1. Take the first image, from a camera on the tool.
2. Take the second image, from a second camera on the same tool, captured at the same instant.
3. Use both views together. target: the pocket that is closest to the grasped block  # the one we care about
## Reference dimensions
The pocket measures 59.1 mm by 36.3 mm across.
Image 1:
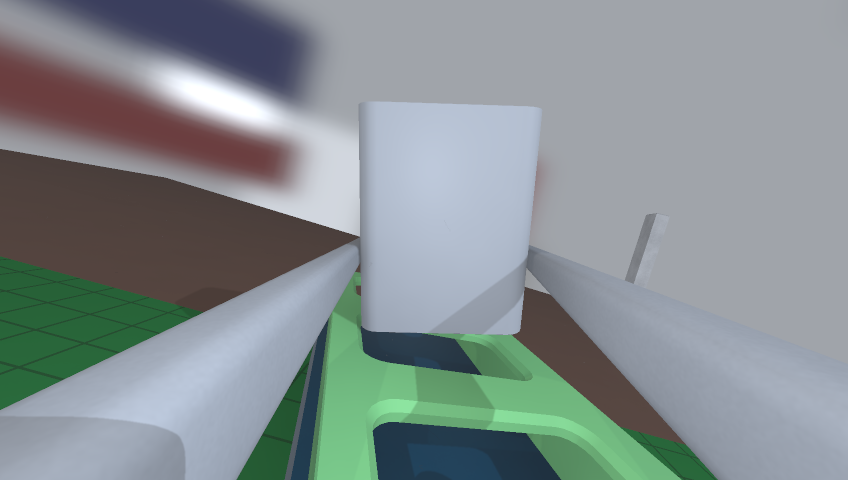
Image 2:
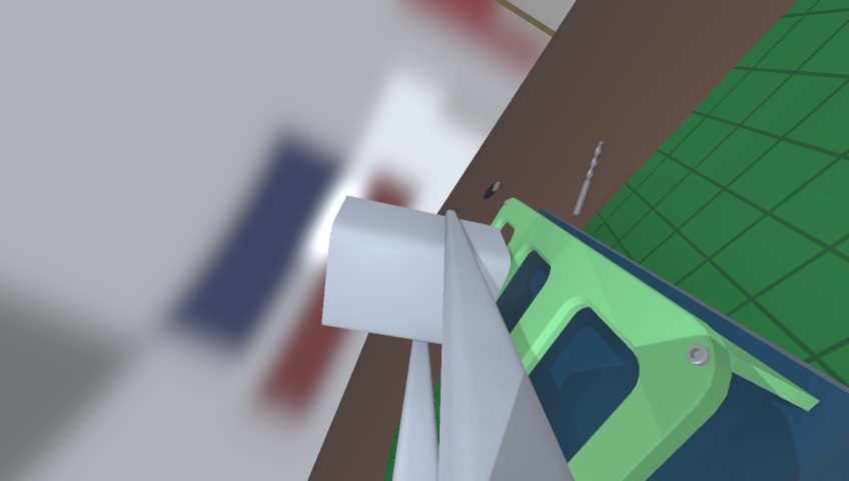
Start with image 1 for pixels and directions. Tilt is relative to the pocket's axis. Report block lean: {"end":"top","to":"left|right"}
{"end":"top","to":"left"}
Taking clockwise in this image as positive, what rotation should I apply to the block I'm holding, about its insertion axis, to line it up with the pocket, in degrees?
-13°
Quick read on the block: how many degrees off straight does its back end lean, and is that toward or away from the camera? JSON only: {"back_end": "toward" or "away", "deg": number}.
{"back_end": "toward", "deg": 10}
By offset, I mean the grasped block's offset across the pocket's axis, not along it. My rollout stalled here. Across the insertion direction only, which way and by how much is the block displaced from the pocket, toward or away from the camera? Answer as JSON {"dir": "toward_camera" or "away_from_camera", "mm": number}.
{"dir": "away_from_camera", "mm": 9}
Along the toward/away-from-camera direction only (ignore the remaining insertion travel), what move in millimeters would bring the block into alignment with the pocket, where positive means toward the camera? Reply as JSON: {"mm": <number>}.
{"mm": 9}
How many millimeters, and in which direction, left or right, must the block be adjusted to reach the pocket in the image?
4 mm, right
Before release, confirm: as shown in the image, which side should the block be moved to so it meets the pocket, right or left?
Right
